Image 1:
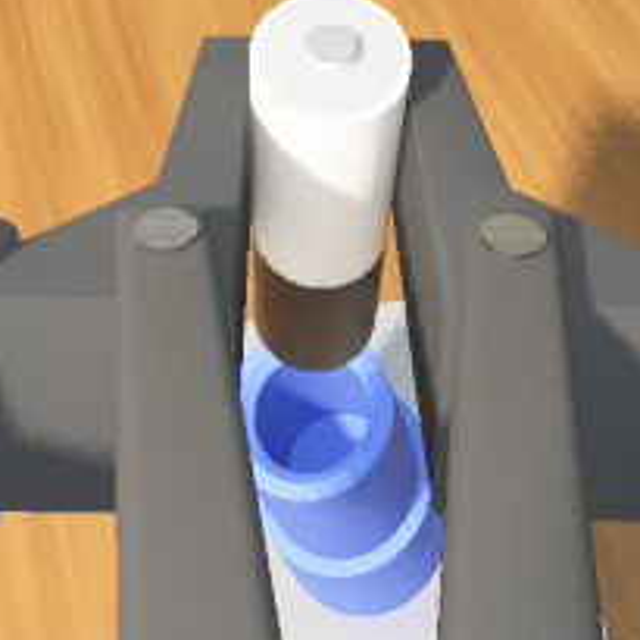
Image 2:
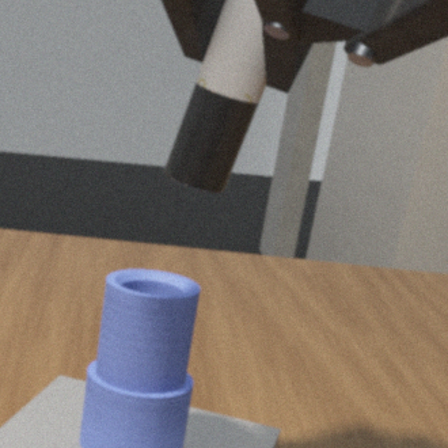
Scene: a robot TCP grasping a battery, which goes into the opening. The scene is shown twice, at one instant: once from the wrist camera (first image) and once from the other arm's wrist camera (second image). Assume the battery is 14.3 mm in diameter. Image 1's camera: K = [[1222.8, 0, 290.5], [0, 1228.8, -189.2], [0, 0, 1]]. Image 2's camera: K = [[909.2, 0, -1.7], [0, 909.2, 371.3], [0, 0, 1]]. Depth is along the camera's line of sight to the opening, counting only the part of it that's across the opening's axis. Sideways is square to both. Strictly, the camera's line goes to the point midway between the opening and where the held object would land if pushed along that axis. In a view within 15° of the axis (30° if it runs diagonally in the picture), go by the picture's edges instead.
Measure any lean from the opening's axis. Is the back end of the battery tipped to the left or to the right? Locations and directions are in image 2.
right
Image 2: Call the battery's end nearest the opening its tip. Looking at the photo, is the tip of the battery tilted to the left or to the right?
To the left.
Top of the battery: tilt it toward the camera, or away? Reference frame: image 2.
Away
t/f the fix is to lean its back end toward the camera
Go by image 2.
false
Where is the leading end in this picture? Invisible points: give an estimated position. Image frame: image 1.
(314, 311)
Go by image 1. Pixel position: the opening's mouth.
(307, 406)
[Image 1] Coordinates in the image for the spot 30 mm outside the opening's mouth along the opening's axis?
(256, 304)
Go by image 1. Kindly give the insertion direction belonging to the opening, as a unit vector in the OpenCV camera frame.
[0.20, 0.71, 0.67]
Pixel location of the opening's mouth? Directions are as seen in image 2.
(153, 283)
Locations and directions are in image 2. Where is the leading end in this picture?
(193, 181)
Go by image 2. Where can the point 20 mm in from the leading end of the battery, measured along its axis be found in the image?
(226, 94)
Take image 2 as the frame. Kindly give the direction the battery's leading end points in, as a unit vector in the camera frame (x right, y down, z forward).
[-0.26, 0.85, 0.46]
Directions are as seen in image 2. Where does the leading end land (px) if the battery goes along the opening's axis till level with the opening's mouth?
(177, 287)
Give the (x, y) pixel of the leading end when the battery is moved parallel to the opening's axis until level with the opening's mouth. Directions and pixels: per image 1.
(351, 396)
